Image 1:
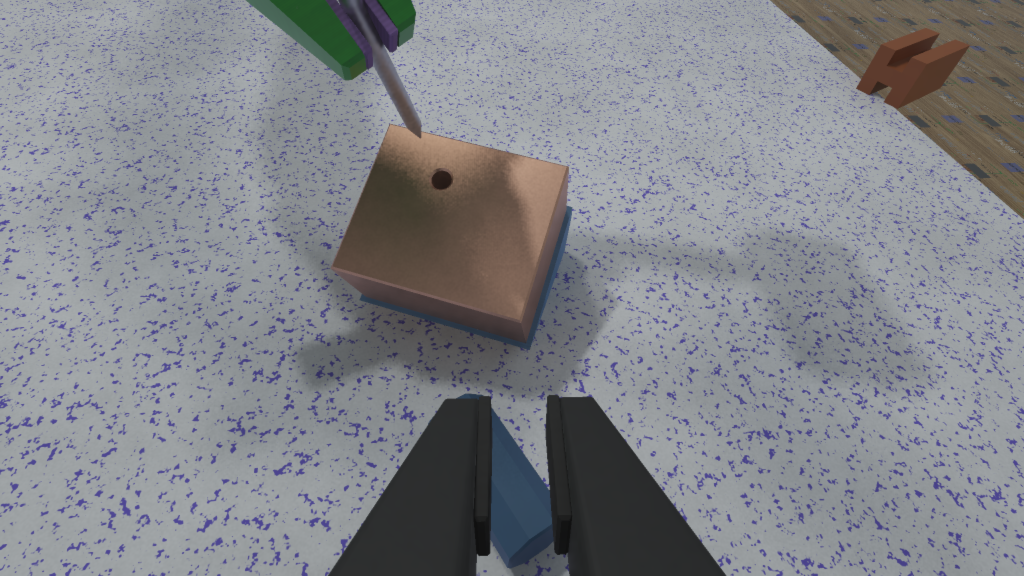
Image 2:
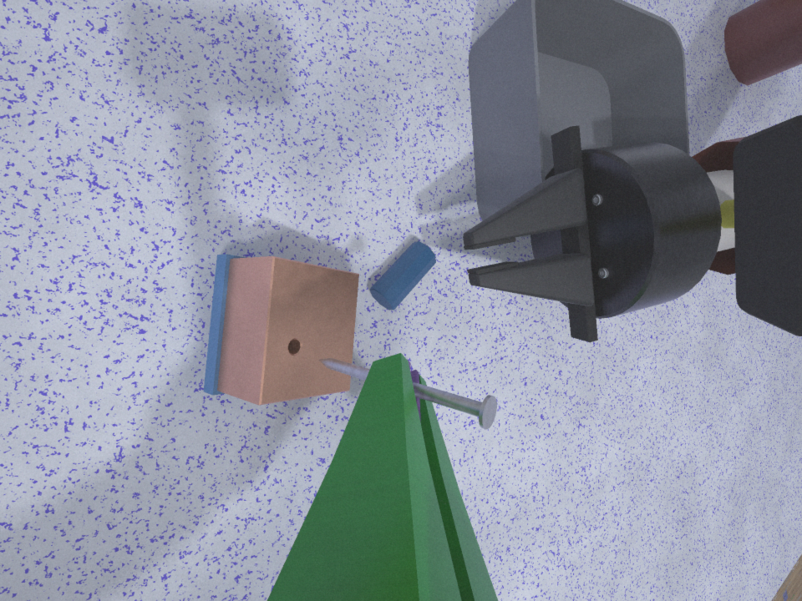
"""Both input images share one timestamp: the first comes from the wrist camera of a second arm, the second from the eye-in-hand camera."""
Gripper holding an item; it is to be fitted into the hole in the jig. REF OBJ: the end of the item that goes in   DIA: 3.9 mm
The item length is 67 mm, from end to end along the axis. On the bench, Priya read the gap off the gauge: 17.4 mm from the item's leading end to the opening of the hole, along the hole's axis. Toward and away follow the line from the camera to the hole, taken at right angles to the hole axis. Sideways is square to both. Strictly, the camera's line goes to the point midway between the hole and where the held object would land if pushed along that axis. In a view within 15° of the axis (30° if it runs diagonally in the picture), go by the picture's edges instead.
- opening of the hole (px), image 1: (441, 179)
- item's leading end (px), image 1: (420, 137)
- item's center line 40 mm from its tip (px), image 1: (359, 17)
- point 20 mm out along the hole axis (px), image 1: (425, 142)
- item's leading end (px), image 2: (319, 360)
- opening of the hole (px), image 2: (295, 346)
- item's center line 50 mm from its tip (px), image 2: (433, 395)
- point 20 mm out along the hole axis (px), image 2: (329, 352)
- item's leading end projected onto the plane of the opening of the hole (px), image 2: (290, 354)
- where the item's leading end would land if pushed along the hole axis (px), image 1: (434, 169)
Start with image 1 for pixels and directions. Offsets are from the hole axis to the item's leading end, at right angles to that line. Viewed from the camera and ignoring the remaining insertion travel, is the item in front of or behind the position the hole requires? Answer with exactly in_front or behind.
behind
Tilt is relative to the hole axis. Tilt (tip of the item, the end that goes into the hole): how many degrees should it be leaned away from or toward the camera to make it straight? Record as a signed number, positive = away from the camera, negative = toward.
3°
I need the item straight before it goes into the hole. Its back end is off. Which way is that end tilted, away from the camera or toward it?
Away from the camera.
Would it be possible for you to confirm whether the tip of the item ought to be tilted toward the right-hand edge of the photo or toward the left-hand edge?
It ought to be tilted toward the left-hand edge.
